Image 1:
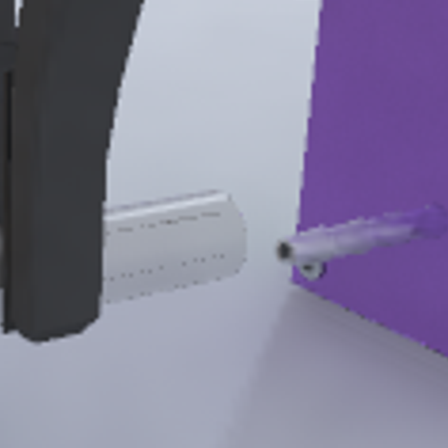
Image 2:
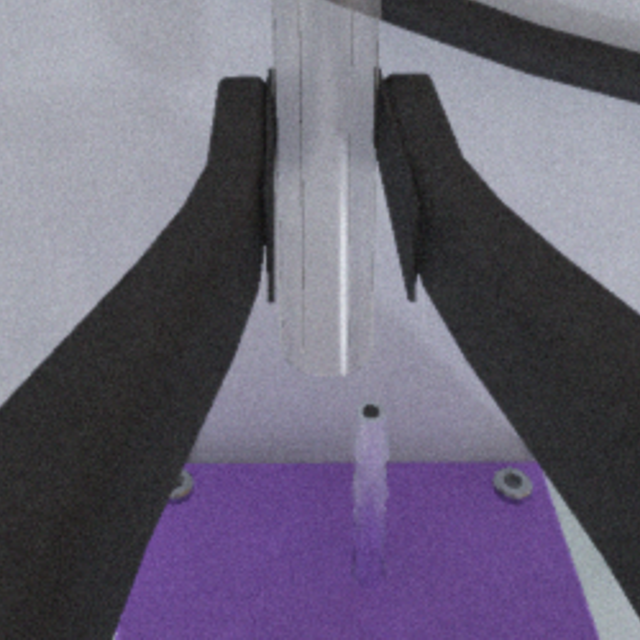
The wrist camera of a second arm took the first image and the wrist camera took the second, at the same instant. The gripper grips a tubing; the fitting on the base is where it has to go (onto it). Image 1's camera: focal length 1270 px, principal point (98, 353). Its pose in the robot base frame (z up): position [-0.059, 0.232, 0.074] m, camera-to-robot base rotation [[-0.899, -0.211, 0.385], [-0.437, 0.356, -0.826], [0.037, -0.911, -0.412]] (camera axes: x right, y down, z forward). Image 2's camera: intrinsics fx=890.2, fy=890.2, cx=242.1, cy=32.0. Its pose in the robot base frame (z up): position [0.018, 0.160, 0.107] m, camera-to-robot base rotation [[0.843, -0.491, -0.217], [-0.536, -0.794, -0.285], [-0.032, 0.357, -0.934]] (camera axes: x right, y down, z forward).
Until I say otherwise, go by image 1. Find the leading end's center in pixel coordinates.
(220, 234)
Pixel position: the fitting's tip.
(284, 252)
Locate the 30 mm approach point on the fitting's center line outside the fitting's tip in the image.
(88, 293)
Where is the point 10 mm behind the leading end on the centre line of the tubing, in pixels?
(150, 247)
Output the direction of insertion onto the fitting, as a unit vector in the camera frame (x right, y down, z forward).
[0.83, -0.20, 0.52]
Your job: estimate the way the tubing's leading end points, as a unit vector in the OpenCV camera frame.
[0.83, -0.20, 0.52]
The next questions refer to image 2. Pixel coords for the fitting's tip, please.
(371, 411)
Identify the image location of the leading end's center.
(326, 345)
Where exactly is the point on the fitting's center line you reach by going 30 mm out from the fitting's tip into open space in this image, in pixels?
(375, 201)
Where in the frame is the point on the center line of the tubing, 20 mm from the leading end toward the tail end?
(325, 187)
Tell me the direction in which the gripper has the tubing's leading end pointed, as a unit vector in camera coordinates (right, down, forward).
[0.04, 0.93, 0.36]
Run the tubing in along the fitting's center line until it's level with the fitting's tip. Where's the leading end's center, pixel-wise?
(326, 455)
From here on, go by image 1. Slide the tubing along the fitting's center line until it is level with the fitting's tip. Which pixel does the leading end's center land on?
(322, 214)
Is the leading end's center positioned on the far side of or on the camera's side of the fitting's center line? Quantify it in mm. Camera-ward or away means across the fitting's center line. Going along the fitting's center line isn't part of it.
8.2 mm to the camera's side
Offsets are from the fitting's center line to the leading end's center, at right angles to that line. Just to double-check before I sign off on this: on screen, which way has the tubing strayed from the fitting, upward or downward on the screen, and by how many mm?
Upward, 3.7 mm
